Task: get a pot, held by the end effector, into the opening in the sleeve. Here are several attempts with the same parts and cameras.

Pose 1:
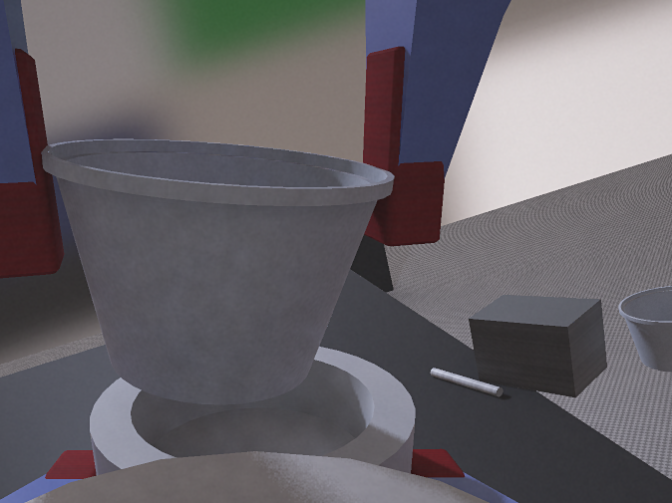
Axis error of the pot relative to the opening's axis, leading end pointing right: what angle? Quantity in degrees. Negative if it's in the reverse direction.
-6
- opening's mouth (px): (252, 399)
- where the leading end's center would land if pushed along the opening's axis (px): (214, 401)
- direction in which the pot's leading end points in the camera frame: [-0.08, 0.92, 0.39]

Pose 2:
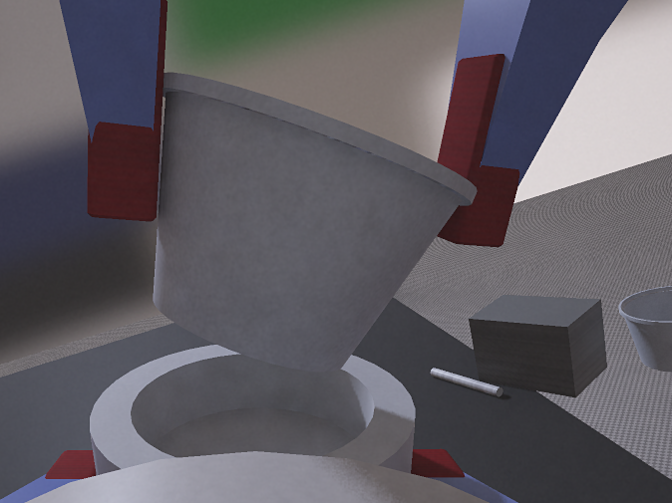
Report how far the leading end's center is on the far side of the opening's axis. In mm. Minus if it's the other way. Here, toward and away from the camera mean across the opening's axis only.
0.6
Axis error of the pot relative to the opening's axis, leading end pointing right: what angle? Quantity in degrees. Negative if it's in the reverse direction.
-21
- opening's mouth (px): (252, 399)
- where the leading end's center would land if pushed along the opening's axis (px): (252, 398)
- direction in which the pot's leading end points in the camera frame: [-0.33, 0.91, 0.24]

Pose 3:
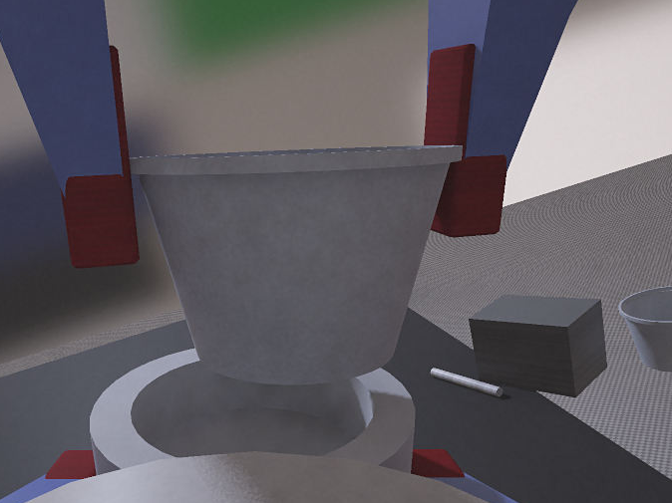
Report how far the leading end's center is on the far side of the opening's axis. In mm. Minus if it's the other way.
2.0
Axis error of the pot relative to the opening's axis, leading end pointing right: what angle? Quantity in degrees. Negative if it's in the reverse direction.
1
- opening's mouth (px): (252, 399)
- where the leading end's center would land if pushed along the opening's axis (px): (295, 394)
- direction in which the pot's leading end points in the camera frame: [0.04, 0.95, 0.32]

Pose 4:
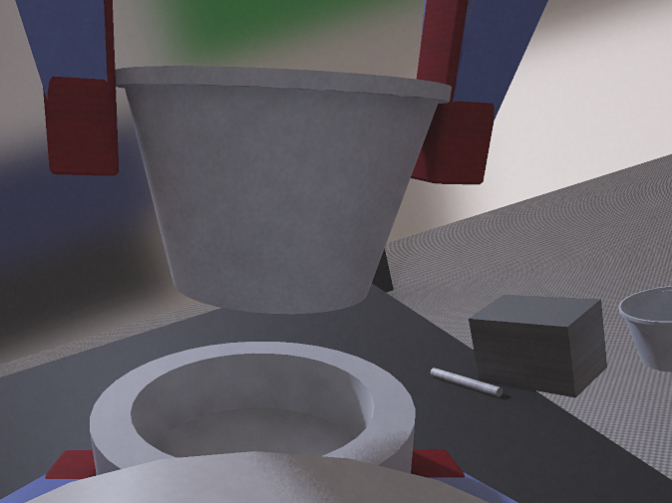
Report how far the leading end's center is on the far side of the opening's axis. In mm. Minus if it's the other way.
6.5
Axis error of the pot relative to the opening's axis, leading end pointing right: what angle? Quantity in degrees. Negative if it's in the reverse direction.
-4
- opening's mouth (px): (252, 399)
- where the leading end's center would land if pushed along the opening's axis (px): (272, 383)
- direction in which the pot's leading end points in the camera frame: [-0.05, 0.93, 0.35]

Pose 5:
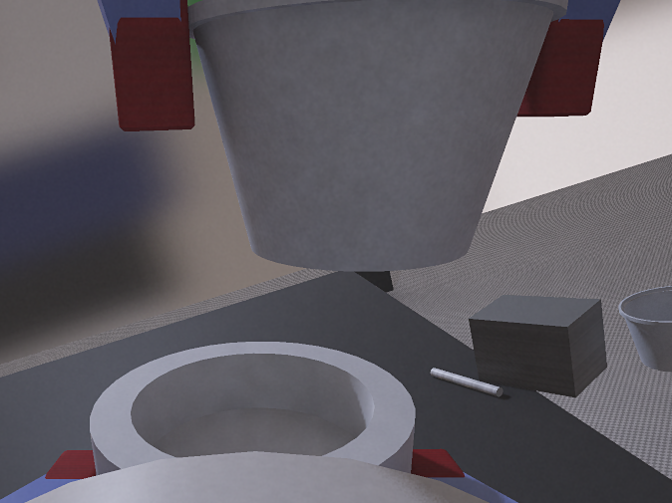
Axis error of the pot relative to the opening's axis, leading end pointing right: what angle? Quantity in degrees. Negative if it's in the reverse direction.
0
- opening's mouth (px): (252, 399)
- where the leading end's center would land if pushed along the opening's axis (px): (351, 398)
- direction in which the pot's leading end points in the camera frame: [0.03, 0.93, 0.37]

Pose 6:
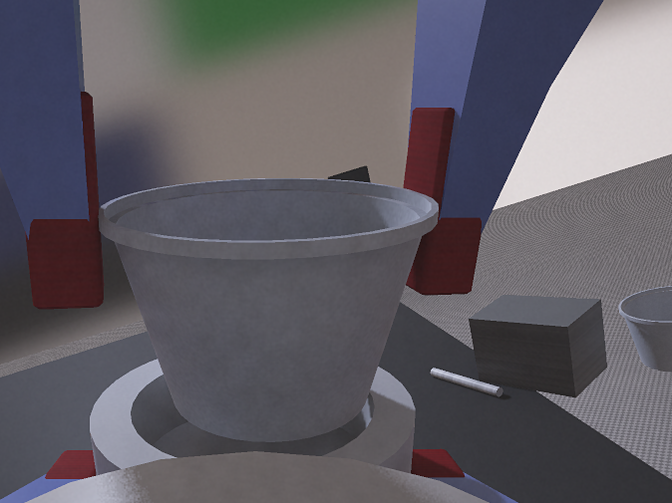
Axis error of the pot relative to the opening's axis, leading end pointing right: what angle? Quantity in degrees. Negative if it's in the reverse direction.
0
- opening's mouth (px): (252, 399)
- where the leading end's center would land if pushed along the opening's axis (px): (269, 399)
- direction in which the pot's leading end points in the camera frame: [0.02, 0.92, 0.40]
